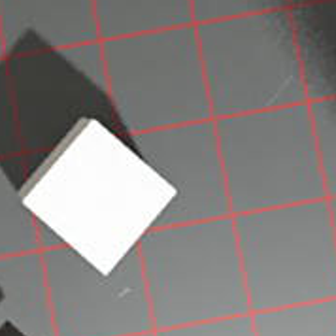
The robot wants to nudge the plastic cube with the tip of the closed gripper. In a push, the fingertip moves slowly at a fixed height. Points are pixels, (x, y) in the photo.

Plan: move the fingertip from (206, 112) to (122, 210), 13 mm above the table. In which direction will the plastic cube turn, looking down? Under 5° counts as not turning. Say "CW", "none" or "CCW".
CW
